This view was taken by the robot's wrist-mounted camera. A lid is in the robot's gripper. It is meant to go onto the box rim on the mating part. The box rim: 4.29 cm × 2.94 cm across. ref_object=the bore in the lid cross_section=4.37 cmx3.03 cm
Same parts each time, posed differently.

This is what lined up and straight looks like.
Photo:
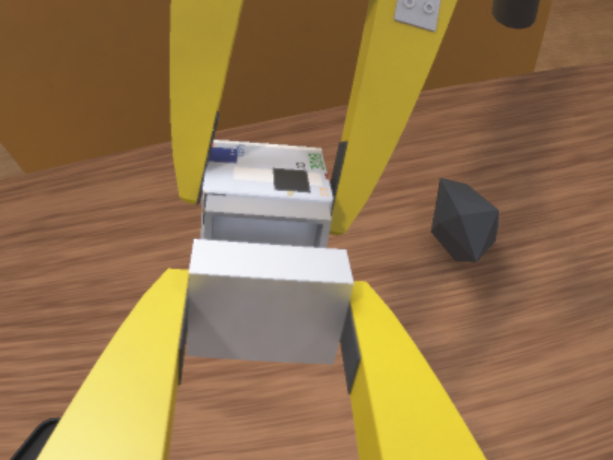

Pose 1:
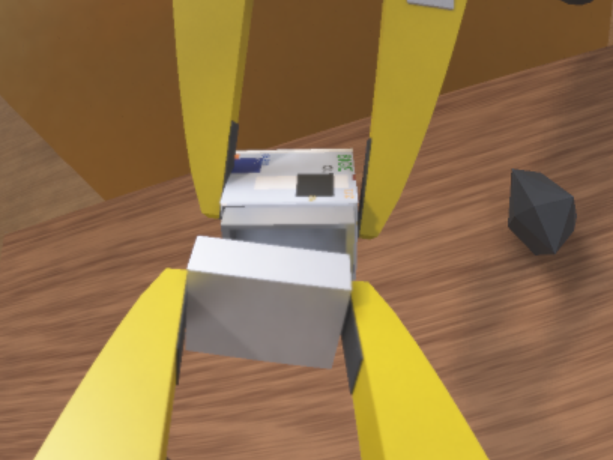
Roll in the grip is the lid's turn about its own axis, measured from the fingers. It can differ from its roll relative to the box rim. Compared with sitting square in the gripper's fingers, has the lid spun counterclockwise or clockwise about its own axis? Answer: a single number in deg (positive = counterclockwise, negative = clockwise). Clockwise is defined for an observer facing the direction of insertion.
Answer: 0

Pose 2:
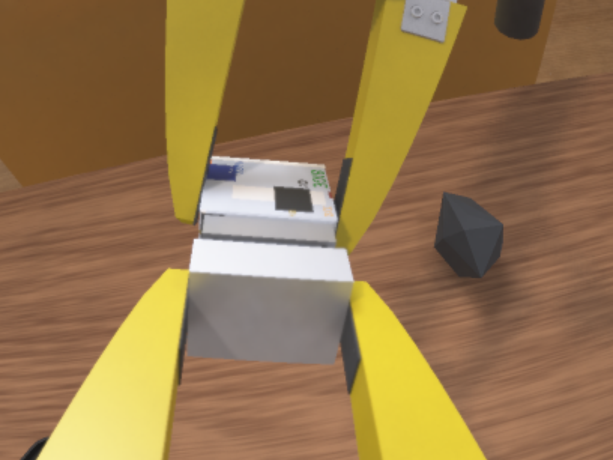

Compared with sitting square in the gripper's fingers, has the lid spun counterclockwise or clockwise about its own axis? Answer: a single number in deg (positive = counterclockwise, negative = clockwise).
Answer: 0

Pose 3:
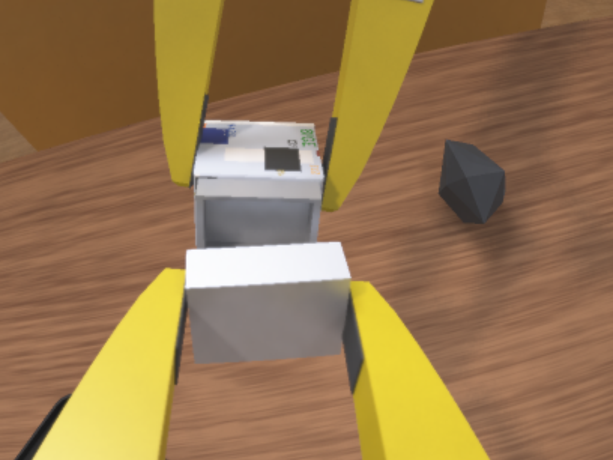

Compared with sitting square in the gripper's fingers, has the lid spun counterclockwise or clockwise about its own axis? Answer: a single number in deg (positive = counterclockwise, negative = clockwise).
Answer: 5

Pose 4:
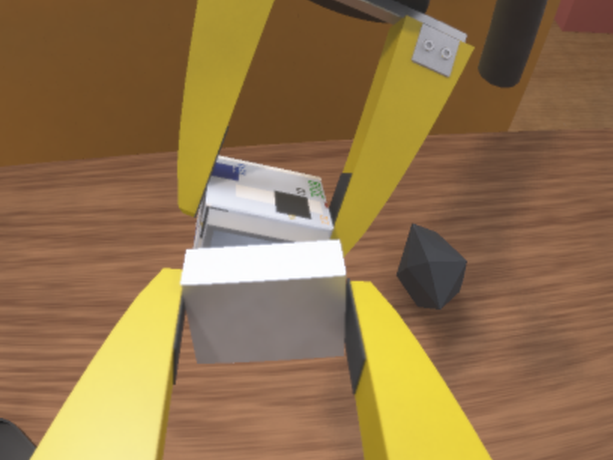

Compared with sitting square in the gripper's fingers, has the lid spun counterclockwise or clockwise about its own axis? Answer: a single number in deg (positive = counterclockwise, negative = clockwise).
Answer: 10

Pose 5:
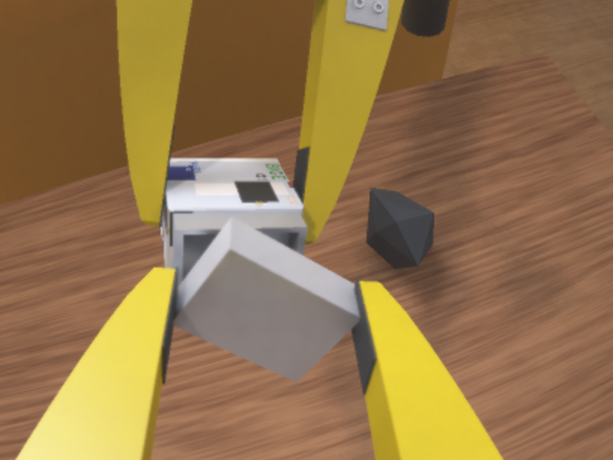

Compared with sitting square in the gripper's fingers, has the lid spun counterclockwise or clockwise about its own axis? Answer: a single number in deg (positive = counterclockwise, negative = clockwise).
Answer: -28

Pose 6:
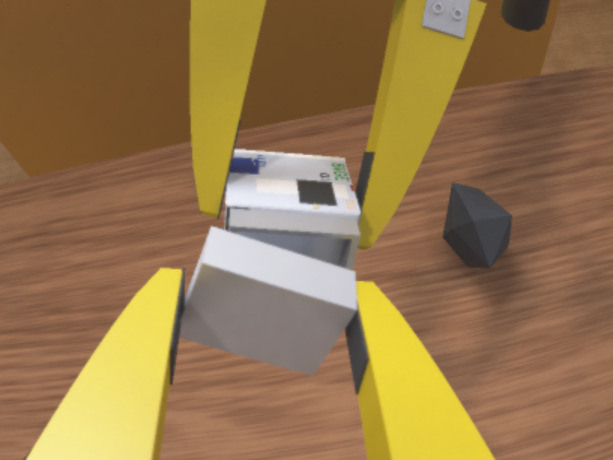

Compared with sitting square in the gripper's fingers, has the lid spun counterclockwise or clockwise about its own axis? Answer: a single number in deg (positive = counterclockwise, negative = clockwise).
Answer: -13
